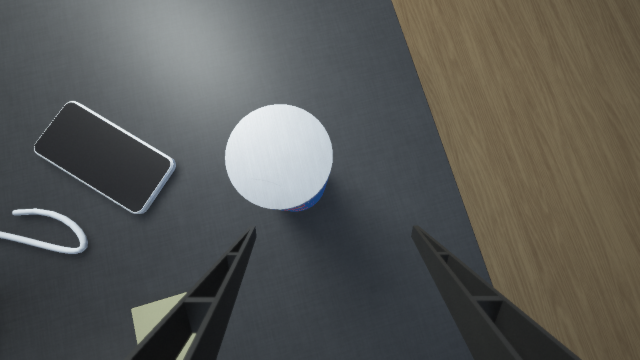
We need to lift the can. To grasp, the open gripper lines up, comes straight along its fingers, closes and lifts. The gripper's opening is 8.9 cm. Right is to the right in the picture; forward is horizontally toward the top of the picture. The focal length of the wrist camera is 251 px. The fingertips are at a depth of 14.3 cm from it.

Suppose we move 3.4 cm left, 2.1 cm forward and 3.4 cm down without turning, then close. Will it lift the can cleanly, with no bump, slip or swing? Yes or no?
No

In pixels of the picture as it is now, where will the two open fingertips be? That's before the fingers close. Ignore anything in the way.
(221, 197) and (345, 197)
